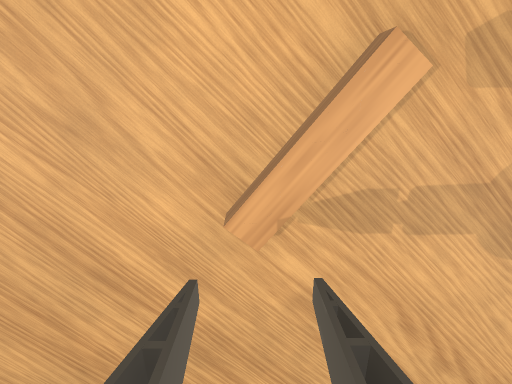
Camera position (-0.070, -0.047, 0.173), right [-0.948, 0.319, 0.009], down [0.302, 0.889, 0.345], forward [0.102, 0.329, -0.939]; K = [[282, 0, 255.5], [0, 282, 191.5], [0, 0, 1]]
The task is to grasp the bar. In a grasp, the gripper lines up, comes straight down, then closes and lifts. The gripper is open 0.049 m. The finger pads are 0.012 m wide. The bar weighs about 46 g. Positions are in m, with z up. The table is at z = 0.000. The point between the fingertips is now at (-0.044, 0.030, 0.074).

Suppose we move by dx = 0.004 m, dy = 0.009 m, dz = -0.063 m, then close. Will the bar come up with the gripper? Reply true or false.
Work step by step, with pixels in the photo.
Open fingertips: (215, 238) and (291, 237)
Their height above the table: 0.012 m
Way in: clear.
The fingers overlap it by 0.008 m from their tips.
They meet a corner or a slope.
That's too steep for friction to hold.
Answer: false

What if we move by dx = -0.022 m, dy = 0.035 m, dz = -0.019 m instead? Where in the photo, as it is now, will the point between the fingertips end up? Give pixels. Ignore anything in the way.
(316, 307)

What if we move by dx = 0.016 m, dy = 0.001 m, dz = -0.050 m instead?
(230, 243)
